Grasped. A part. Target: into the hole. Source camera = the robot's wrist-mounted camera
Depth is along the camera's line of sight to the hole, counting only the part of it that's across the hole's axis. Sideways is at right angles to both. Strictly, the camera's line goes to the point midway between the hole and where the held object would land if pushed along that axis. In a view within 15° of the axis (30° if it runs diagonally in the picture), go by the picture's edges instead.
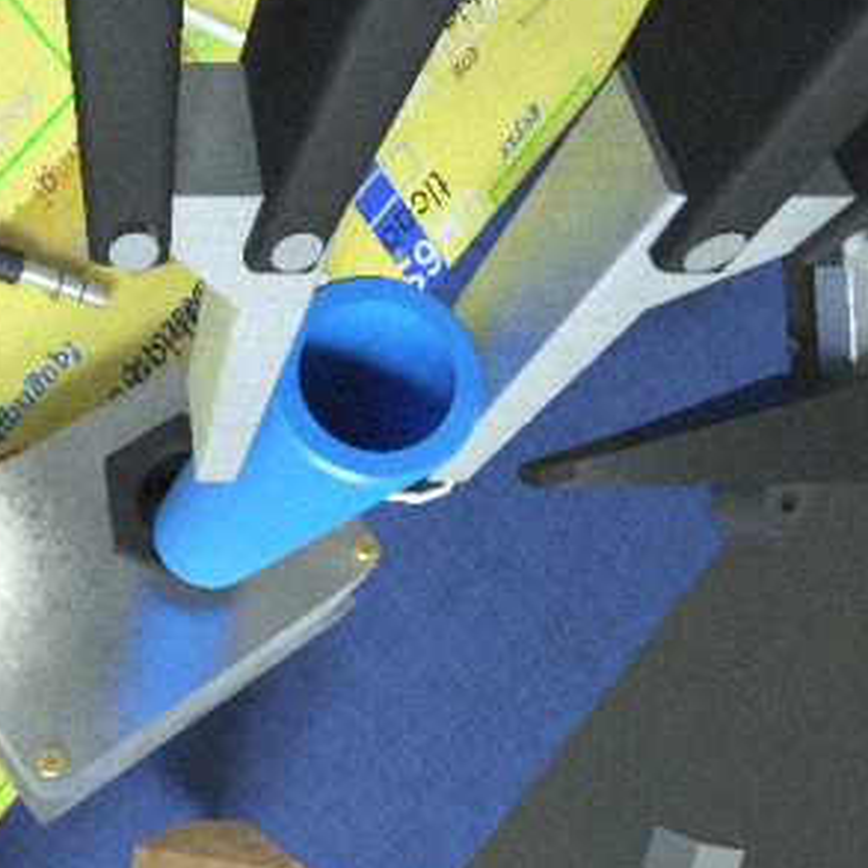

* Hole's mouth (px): (194, 494)
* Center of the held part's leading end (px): (210, 531)
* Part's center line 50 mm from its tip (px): (269, 476)
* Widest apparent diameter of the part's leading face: 114 px
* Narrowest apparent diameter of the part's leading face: 109 px
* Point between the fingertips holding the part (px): (322, 428)
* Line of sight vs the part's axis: 17°
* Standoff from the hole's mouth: 8.3 mm
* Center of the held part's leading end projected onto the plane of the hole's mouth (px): (204, 545)
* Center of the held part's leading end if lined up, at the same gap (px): (199, 478)
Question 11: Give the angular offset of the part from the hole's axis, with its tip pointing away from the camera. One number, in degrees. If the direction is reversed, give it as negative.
13
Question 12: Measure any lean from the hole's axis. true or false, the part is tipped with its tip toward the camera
false
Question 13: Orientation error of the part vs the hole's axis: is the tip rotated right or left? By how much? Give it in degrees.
Left, 6°
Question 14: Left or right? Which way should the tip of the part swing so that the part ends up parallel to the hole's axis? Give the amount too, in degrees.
Right, 6°
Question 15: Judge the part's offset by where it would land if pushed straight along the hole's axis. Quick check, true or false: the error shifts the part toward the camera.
True
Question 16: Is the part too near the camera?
Yes
